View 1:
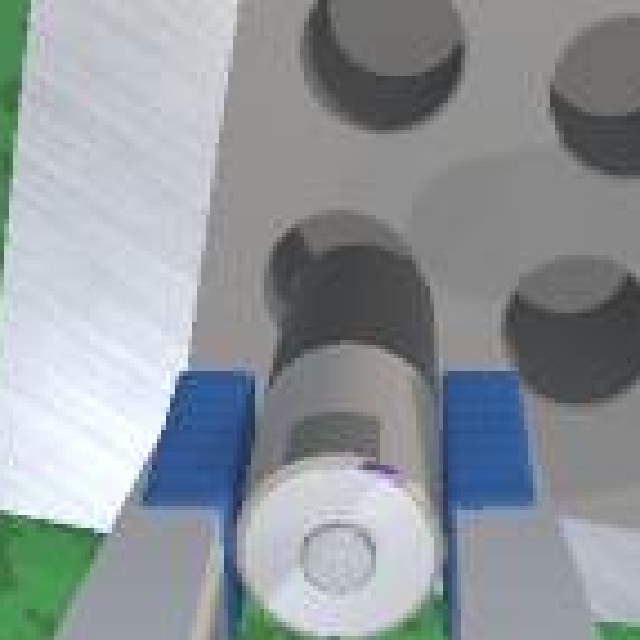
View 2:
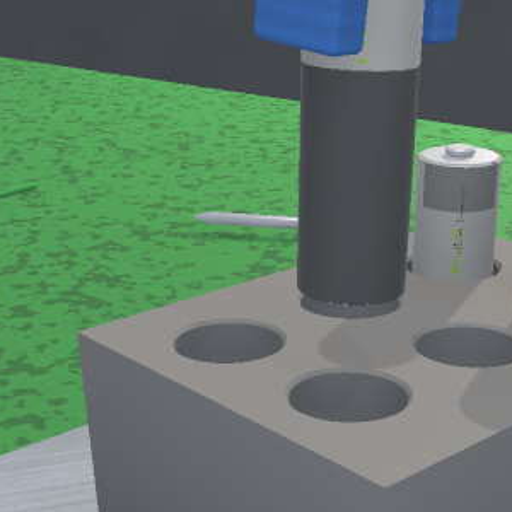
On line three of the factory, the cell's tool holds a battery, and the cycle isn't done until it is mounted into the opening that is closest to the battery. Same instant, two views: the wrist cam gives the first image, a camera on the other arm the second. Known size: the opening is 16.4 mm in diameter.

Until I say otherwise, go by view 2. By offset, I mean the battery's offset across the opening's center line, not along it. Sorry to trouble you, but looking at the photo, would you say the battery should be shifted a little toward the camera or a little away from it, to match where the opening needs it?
toward

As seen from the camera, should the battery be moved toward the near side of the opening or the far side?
near

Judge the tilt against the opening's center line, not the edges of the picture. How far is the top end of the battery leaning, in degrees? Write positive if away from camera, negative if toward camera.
+2°

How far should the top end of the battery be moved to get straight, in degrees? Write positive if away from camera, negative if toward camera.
-2°
